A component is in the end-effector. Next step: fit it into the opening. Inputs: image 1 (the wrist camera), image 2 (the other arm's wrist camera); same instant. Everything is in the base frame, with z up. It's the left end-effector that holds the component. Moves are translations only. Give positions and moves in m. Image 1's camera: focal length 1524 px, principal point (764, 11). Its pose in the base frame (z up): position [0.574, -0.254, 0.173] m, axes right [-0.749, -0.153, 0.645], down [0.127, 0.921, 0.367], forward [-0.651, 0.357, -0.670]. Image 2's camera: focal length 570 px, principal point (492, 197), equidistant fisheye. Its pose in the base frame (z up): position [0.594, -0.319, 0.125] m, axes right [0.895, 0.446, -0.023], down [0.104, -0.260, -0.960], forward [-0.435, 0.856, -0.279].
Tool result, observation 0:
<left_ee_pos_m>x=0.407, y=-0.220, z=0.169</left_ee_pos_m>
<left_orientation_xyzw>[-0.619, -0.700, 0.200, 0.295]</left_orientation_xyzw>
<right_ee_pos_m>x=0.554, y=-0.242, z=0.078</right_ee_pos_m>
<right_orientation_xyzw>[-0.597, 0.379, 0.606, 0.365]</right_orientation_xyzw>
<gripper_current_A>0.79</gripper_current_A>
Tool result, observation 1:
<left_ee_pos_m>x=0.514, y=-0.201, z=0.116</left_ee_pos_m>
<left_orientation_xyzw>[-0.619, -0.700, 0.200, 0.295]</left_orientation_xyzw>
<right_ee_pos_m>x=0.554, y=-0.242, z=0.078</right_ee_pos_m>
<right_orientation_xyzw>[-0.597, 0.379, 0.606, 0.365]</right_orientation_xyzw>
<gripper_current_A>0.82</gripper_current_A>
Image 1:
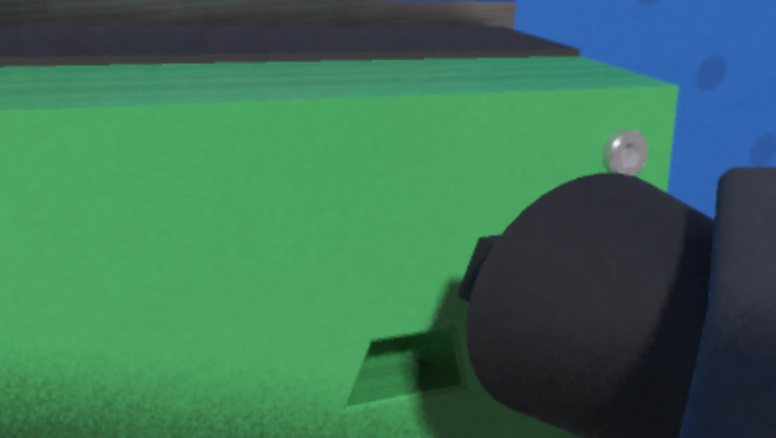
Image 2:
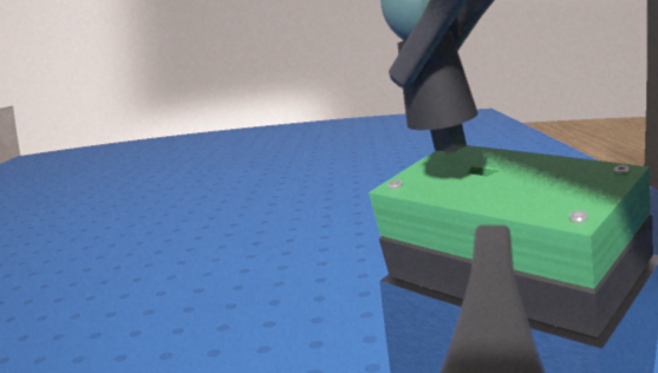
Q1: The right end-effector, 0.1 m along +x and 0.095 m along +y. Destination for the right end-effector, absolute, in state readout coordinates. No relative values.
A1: x=0.654, y=-0.147, z=0.078
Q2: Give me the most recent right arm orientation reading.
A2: [-0.597, 0.379, 0.606, 0.365]
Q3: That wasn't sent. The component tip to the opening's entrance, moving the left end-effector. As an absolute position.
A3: x=0.516, y=-0.187, z=0.107
